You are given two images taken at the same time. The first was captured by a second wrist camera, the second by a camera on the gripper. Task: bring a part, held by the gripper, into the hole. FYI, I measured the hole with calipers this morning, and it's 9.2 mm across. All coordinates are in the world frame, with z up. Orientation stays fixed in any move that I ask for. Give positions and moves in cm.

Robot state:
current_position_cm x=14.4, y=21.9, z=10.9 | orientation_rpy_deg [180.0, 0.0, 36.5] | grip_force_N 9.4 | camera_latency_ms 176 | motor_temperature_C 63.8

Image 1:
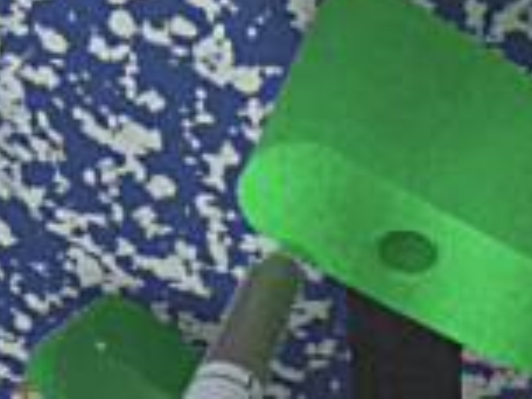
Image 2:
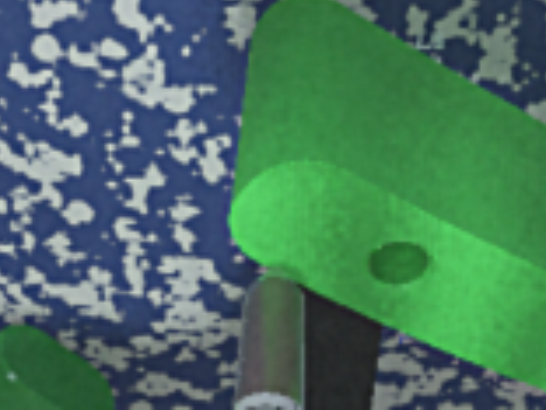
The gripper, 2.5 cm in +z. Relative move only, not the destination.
x=0.0, y=0.0, z=2.5
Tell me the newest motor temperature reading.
63.8 C
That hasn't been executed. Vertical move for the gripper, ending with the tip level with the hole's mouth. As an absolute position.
x=14.4, y=21.9, z=10.9
